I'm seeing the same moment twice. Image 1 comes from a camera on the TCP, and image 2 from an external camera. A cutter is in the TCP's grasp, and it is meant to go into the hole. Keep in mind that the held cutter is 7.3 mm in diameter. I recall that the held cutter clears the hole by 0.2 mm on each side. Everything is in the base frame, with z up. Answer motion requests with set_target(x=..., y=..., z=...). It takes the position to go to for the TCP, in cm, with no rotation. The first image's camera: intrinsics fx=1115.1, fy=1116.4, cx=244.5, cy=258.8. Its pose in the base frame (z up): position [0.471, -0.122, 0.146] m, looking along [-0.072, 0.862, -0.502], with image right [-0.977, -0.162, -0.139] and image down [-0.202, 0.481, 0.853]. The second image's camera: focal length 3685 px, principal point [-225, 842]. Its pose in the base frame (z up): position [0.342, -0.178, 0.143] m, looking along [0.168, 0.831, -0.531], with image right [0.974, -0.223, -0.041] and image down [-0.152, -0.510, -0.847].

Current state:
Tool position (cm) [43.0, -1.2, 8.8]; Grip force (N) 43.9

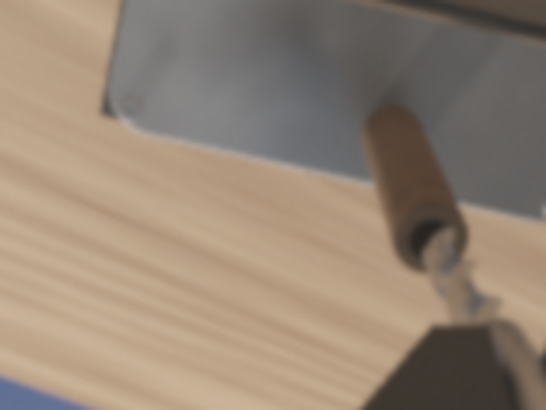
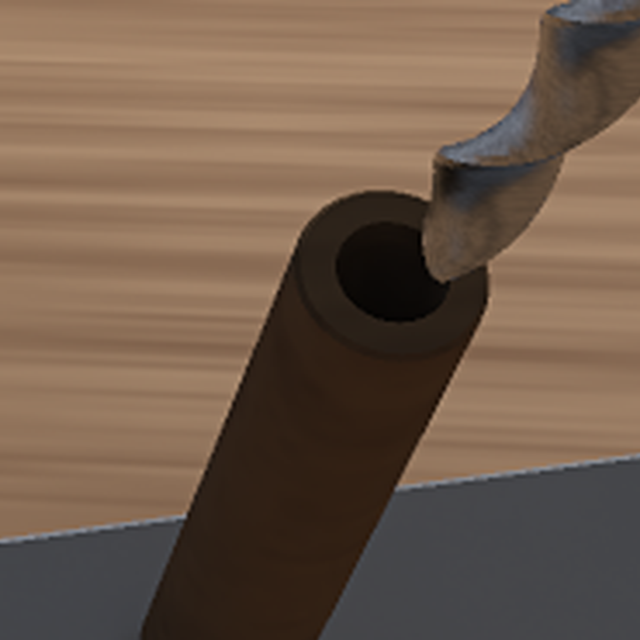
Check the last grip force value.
43.9 N

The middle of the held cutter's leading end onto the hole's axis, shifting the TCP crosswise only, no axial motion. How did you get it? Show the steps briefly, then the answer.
Now at [43.0, -1.2, 8.8]
Move by [-0.1, 0.2, 0.1]
x: 43.0 - 0.1 = 42.9
y: -1.2 + 0.2 = -1.0
z: 8.8 + 0.1 = 8.9
=> set_target(x=42.9, y=-1.0, z=8.9)
